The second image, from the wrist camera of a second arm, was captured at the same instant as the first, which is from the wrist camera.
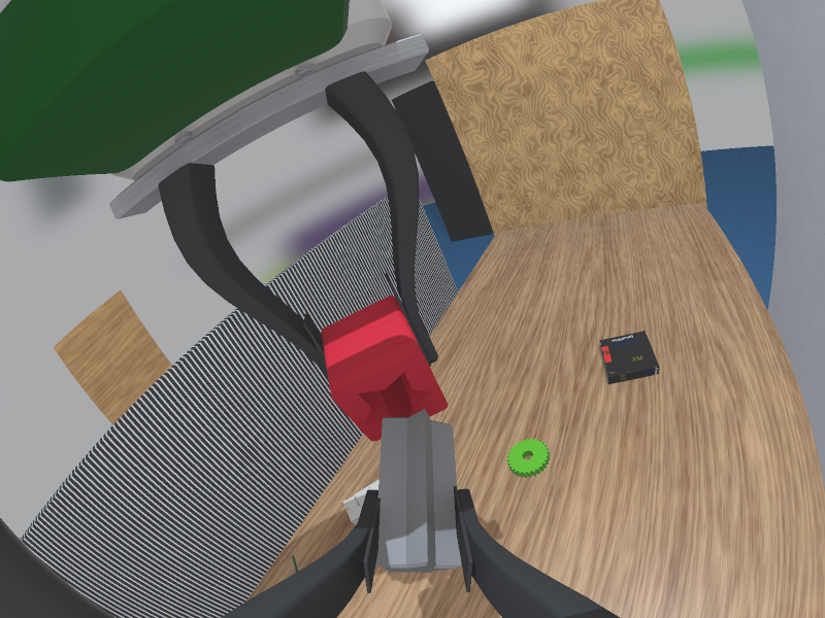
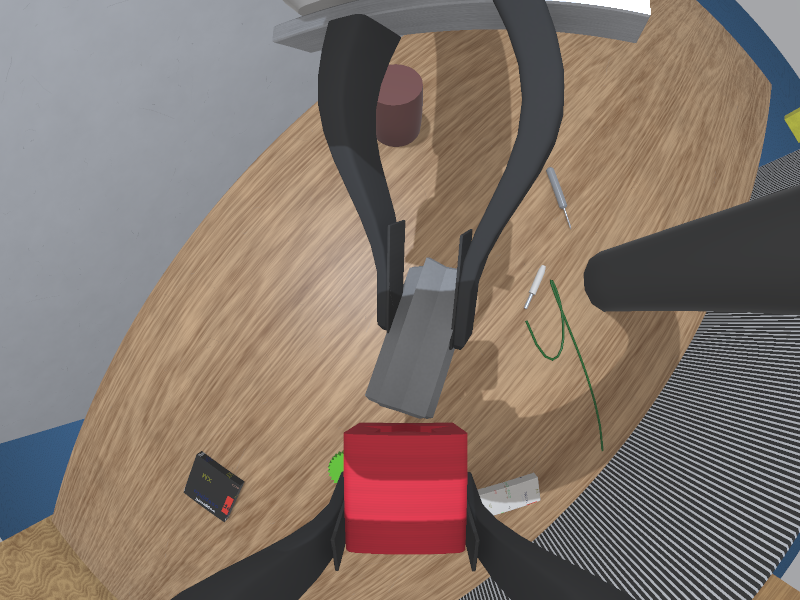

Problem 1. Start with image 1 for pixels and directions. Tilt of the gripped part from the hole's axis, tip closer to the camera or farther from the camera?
Closer
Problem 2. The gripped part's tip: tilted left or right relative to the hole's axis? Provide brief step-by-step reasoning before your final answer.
Tip at [415, 425]
30 mm back along its center line: [416, 522]
If it were straight, that would be at [451, 513]
The difference has a component of 36.4 px left
At about 3.94 px/mm, that's 36.4 / 3.94 = 9.2 mm
Its tail end leans asin(9.2 / 30) = 18° that way, so its tip points right
So: Right
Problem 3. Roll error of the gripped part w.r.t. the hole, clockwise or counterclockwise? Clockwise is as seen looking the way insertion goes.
Counterclockwise
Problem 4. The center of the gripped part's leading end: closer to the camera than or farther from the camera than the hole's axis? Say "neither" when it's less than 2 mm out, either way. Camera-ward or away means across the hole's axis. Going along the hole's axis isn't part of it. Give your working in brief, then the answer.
Image 1: tip at [415, 425], hole at [394, 402]
Image 2: tip at [398, 410], hole at [405, 428]
Let g be the gap along the axis, d the offset away from image 1's camera, and s the offset to the right in image 1
s ≈ 3.5 mm
In image 1 it looks 8.7 mm out along the axis: 0.78 g + 0.63 d - 0.01 s = 8.7
In image 2 it looks 5.0 mm out along the axis: 0.99 g + 0.11 d + 0.02 s = 5.0
Solving: g = 4.0 mm, d = 8.9 mm
So: Farther
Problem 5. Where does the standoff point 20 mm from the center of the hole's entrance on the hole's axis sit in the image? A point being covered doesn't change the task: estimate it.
[414, 459]
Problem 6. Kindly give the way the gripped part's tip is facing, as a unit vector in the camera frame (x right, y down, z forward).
[-0.01, -0.67, 0.74]
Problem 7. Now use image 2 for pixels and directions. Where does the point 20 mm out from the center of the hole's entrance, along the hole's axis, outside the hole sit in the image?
[405, 350]
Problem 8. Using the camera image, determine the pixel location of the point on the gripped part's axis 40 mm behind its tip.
[441, 281]
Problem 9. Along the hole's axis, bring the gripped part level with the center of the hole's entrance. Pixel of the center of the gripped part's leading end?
[398, 424]
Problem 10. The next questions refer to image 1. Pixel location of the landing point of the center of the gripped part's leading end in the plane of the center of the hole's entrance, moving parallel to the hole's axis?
[411, 415]
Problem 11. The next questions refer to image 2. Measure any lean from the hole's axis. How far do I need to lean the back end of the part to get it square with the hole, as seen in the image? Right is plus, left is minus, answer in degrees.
-18°
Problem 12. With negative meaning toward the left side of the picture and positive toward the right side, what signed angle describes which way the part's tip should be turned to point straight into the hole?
+18°
